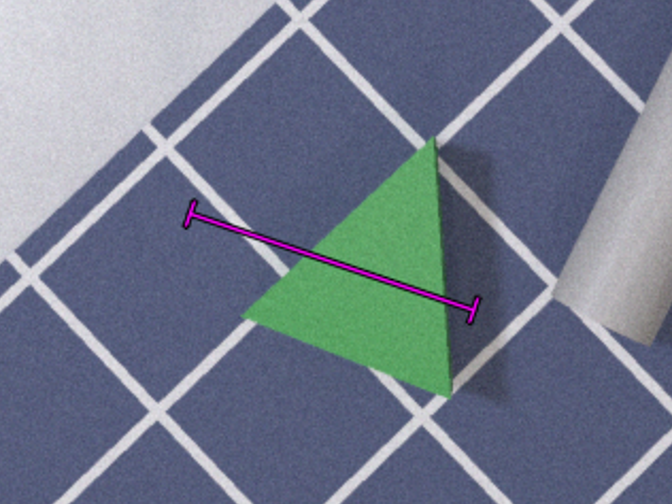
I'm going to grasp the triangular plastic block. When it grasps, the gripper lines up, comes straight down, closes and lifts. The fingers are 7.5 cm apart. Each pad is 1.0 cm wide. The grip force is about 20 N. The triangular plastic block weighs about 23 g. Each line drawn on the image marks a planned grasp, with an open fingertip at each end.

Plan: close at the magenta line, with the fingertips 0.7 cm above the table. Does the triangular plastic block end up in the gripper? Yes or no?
Yes
